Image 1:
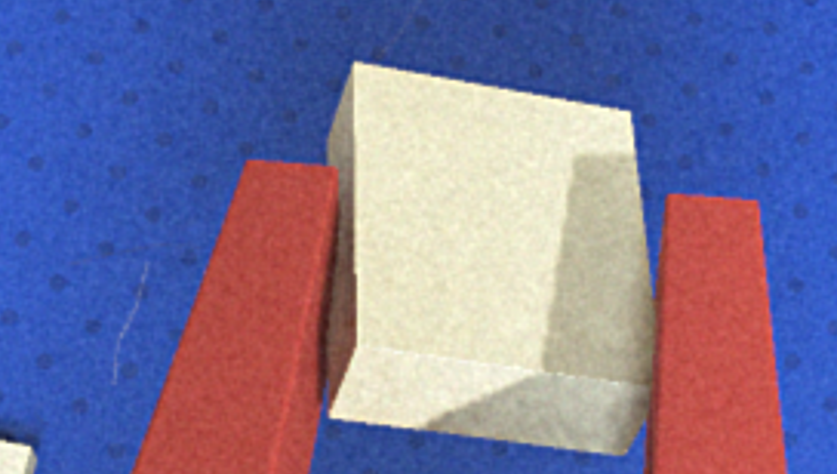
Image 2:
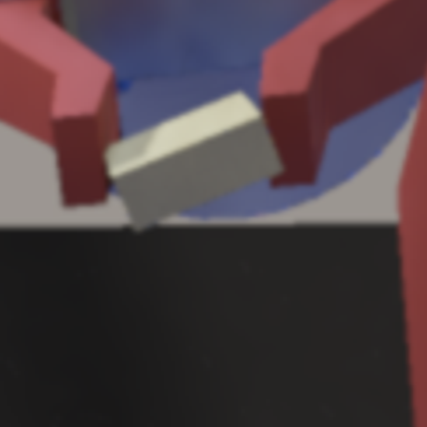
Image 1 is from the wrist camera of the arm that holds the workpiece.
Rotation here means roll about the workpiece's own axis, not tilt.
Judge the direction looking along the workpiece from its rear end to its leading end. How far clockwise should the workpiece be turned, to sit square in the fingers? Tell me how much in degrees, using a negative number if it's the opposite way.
-16
